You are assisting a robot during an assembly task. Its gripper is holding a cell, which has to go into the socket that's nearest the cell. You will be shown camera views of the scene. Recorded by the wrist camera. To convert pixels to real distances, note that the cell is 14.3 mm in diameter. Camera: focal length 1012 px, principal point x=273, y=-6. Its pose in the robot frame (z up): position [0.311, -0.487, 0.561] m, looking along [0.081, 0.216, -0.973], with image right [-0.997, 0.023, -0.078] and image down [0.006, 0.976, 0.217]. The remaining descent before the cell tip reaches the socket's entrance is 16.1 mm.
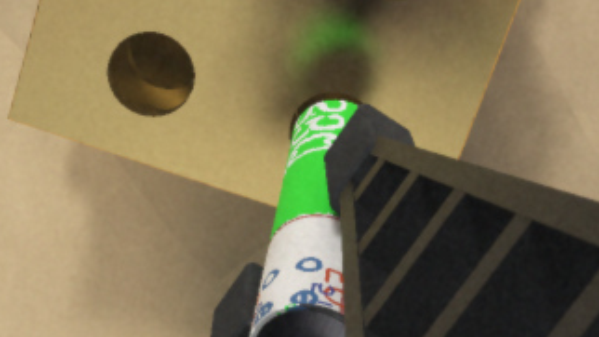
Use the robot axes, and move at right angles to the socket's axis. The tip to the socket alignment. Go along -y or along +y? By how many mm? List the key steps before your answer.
Move right ≈ -0.6 mm, along [-1.00, 0.06, 0.00]
Move to the far side ≈ 5.4 mm, along [0.06, 1.00, 0.00]
y: -0.6 × 0.06 + 5.4 × 1.0 = 5.4 mm
Answer: 5.4 mm +y

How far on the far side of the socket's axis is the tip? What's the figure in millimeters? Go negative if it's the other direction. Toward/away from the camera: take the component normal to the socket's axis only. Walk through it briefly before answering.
Tip at x=337, y=138, socket at x=333, y=134
Gap along the axis ≈ 16.1 mm
Pushed straight in, it lands at x=338, y=105
Its miss has a component of 29.0 px to the near side
Scale that way ≈ 5.33 px/mm
Offset = 29.0 / 5.33 = 5.4 mm
Answer: -5.4

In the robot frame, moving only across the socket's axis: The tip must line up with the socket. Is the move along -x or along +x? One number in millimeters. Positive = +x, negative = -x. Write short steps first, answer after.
Move right ≈ -0.6 mm, along [-1.00, 0.06, 0.00]
Move to the far side ≈ 5.4 mm, along [0.06, 1.00, 0.00]
x: -0.6 × -1.0 + 5.4 × 0.06 = 0.9 mm
Answer: 0.9

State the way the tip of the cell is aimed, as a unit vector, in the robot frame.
[-0.05, -0.17, -0.98]

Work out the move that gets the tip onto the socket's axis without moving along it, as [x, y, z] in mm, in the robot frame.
[1.0, 5.4, 0.0]

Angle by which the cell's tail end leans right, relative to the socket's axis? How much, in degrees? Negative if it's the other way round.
-2

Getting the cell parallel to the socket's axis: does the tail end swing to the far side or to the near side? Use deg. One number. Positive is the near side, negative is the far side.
10

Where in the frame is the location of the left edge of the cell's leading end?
x=293, y=134

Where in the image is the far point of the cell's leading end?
x=335, y=175

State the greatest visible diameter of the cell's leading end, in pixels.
88

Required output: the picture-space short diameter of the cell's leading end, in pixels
76

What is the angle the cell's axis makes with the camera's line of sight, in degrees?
30

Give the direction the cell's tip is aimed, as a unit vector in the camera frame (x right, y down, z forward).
[0.13, -0.38, 0.92]

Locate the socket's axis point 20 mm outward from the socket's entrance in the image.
x=331, y=178

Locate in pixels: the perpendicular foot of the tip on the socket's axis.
x=331, y=169

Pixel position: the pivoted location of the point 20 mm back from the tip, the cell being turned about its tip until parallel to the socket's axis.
x=334, y=187

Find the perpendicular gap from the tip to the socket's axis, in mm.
5.5

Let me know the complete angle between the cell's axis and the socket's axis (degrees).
10
